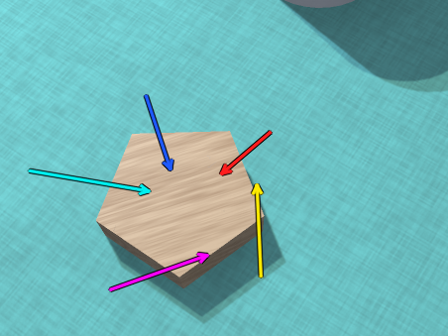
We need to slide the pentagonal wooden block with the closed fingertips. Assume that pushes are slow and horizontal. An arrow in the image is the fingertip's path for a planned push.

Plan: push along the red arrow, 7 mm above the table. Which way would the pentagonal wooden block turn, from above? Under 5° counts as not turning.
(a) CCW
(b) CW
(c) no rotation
c
